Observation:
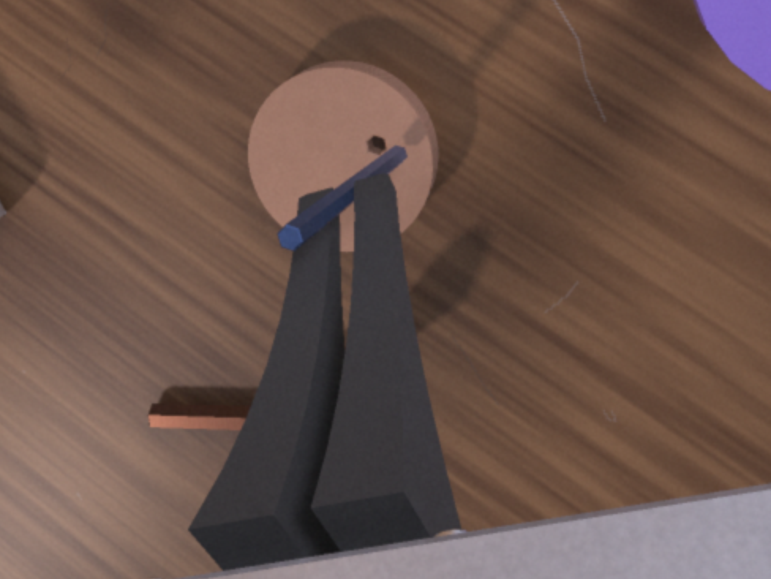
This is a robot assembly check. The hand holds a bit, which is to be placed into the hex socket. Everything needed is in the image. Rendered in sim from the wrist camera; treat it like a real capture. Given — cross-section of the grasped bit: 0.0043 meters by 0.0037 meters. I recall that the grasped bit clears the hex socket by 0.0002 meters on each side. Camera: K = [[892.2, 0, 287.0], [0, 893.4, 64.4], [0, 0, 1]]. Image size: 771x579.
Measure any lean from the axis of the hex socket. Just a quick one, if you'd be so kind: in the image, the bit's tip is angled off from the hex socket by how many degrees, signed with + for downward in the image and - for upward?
+4°

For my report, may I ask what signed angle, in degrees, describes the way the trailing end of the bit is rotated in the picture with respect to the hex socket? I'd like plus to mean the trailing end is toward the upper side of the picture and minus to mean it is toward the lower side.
+4°

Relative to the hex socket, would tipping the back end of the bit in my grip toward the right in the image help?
Yes

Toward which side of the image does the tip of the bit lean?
Right

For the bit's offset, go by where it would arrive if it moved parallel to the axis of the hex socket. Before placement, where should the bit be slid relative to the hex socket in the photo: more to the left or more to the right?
It should be slid more to the left.

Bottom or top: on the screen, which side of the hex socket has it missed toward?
bottom

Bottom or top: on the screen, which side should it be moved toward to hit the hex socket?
top
